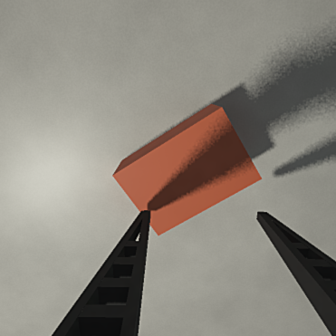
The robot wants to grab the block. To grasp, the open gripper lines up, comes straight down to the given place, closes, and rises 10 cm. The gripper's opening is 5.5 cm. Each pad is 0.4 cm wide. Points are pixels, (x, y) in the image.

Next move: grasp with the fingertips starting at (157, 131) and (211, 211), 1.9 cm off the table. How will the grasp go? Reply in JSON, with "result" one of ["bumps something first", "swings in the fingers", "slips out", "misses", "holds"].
{"result": "holds"}
